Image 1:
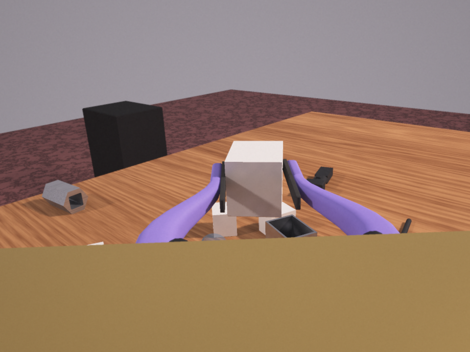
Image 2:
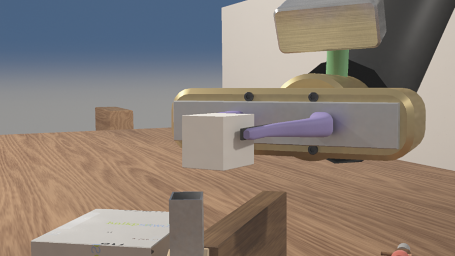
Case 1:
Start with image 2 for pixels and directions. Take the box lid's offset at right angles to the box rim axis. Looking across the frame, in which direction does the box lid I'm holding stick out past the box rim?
To the right.
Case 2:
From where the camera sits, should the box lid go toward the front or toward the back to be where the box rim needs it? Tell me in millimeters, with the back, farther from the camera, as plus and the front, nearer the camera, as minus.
+3 mm
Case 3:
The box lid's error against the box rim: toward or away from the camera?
Toward
